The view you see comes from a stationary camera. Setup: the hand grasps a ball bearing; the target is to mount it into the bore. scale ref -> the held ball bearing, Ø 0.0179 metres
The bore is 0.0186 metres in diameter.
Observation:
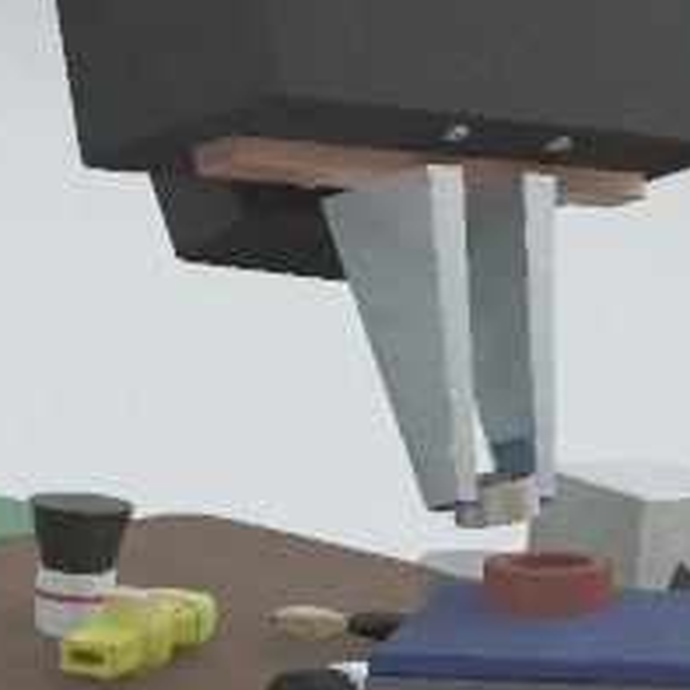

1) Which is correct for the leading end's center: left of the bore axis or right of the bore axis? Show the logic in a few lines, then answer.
Leading end at (497, 518), bore at (547, 561)
Gap along the axis ≈ 11.7 mm
Pushed straight in, it lands at (497, 573)
Its miss has a component of 50.3 px left
Scale that way ≈ 4.78 px/mm
Offset = 50.3 / 4.78 = 10.5 mm
Answer: Left
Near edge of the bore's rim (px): (548, 569)
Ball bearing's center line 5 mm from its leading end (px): (493, 494)
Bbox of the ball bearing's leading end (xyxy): [454, 507, 540, 528]
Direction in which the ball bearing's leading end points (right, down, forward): [0.14, 0.96, 0.25]
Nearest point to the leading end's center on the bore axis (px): (547, 506)
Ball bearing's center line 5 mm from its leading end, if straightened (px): (497, 494)
